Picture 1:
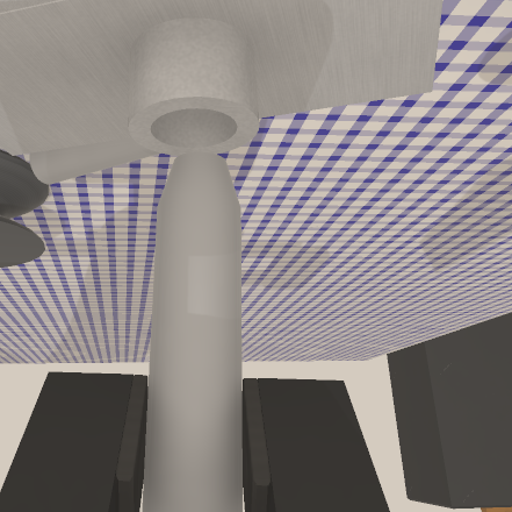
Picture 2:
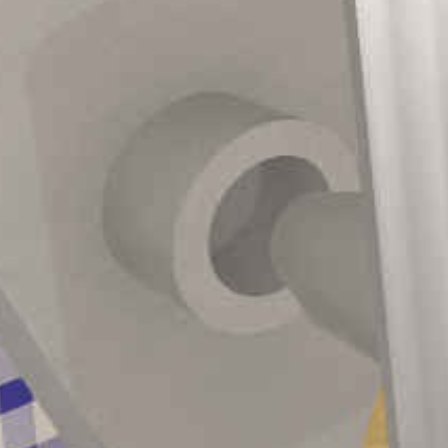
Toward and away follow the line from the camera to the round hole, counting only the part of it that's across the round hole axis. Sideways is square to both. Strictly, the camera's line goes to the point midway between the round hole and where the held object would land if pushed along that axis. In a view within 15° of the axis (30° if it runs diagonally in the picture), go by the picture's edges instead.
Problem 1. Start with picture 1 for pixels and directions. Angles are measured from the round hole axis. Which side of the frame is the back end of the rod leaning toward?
Left
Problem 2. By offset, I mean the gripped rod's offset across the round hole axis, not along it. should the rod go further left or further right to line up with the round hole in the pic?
further left
